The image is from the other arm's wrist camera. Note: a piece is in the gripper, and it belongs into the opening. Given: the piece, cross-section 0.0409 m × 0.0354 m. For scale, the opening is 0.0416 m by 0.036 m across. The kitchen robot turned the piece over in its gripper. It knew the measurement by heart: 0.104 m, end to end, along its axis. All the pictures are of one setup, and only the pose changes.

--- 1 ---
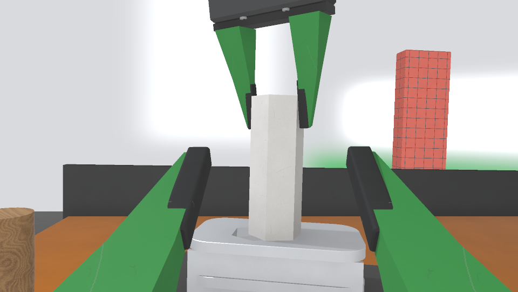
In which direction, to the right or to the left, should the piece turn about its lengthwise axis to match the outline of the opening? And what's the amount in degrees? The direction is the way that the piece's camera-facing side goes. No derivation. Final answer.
right, 14 degrees

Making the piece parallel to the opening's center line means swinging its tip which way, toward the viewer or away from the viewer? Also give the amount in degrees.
0 degrees
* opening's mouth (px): (257, 232)
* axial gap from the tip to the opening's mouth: 0.2 mm

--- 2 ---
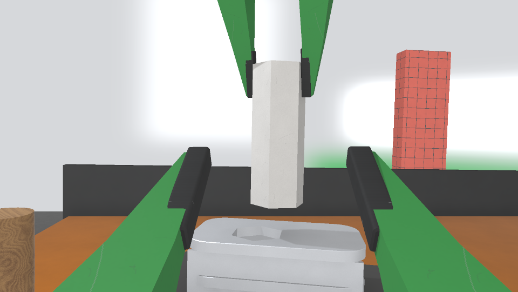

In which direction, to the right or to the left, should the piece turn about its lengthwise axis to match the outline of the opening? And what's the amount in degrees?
right, 12 degrees

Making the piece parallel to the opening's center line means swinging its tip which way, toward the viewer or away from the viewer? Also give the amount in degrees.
0 degrees
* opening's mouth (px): (257, 232)
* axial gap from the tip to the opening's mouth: 23.7 mm

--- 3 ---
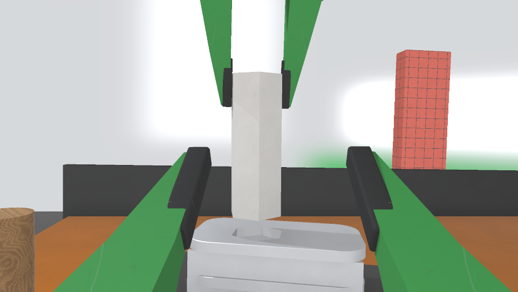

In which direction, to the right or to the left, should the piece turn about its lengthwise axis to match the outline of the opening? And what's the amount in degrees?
left, 15 degrees

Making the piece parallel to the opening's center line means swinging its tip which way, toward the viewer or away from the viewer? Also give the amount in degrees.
toward, 2 degrees
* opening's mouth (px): (257, 232)
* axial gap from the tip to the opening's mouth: 15.6 mm
